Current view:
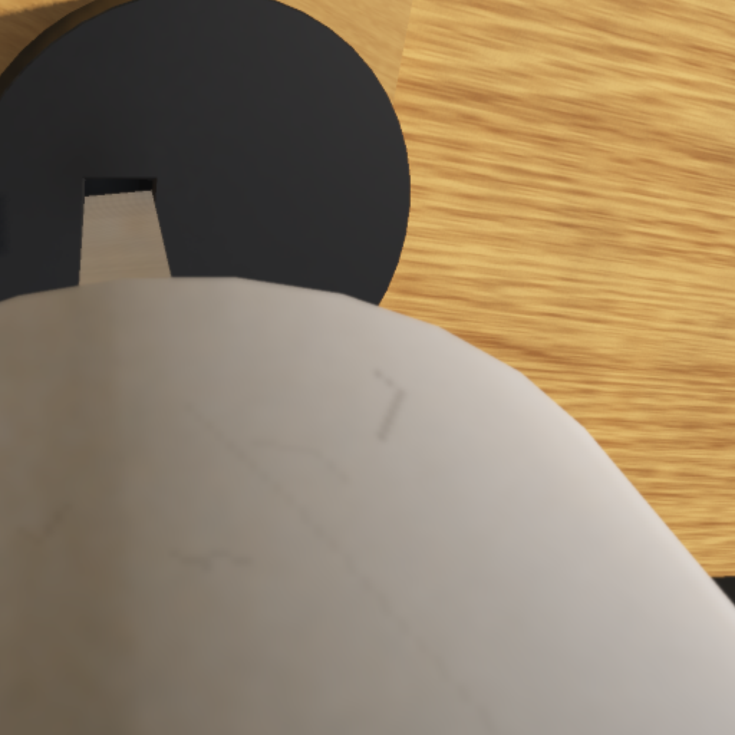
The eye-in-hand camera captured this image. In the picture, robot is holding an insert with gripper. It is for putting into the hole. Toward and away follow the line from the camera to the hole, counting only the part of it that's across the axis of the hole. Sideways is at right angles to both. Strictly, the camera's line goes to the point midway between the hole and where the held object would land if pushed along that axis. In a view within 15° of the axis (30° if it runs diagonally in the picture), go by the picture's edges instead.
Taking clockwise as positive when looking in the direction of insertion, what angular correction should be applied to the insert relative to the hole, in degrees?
8°
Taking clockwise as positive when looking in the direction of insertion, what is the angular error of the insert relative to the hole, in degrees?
-8°
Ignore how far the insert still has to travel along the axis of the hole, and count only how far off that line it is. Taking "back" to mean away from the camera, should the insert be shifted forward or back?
back
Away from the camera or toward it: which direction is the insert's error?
Toward the camera.
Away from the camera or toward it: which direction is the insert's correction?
Away from the camera.
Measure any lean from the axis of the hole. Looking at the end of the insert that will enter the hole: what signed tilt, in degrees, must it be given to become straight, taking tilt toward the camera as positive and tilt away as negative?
6°
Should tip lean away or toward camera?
toward
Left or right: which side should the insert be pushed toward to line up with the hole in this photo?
right
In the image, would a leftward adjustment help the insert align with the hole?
No
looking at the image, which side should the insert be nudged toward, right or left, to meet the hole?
right
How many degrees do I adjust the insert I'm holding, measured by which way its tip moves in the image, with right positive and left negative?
-6°
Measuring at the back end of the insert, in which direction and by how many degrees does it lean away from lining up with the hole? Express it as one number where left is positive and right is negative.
+6°
